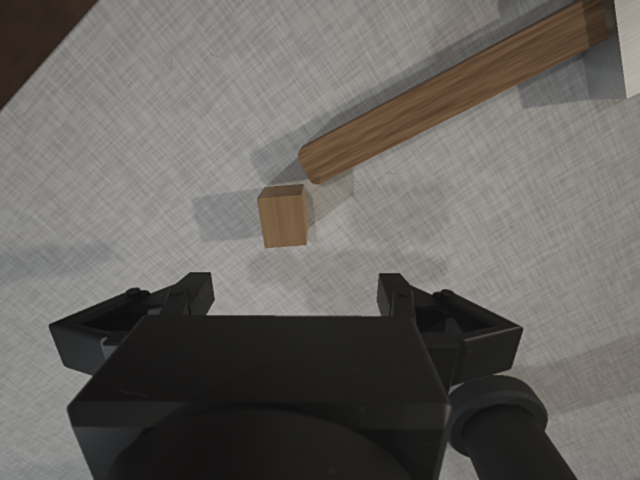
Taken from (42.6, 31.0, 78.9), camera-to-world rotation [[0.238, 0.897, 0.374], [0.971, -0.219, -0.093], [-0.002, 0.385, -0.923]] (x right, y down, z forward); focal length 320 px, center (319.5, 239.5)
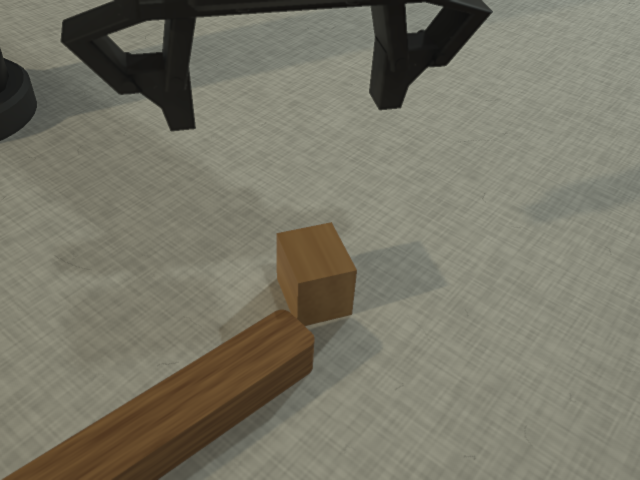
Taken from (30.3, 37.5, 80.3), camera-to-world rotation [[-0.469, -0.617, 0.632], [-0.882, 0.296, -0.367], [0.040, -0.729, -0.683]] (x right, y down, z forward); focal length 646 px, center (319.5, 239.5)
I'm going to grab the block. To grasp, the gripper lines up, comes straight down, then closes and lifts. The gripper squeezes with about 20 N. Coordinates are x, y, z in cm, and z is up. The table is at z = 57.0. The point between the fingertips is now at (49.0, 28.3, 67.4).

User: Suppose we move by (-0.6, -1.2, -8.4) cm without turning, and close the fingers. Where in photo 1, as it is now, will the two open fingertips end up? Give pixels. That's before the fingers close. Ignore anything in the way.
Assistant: (231, 215) and (336, 216)

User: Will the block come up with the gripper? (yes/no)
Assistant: yes
